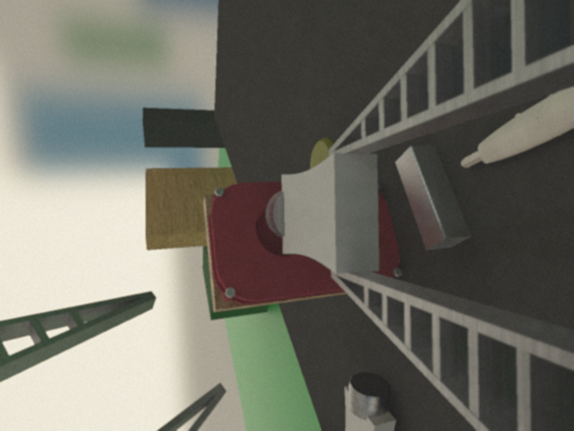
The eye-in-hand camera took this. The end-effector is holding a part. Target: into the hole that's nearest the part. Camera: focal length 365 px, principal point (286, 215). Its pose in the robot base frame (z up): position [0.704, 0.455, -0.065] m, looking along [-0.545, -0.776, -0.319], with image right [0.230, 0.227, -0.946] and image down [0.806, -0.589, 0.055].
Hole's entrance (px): (283, 229)
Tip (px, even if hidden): (289, 214)
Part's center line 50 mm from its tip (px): (326, 213)
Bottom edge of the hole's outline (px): (283, 255)
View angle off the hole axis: 24°
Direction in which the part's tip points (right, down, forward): [-0.28, 0.00, 0.96]
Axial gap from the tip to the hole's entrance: 13.5 mm
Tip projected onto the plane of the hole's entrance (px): (282, 222)
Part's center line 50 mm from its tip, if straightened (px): (326, 170)
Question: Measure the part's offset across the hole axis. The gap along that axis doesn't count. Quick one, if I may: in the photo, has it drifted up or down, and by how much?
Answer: Up, 3.8 mm
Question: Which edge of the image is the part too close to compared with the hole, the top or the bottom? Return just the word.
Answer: top
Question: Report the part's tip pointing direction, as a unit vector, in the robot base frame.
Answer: [-0.59, -0.81, -0.05]
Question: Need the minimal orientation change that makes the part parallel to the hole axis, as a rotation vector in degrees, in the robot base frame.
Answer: [-3, 1, 19]
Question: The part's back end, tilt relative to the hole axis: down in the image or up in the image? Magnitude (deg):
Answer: Down, 19°
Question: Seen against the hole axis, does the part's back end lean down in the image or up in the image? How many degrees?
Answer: Down, 19°
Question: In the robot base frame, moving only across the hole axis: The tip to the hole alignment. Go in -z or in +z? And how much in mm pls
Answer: -z, 0.3 mm
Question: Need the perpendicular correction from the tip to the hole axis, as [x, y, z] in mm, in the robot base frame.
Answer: [3.7, -1.1, -0.3]
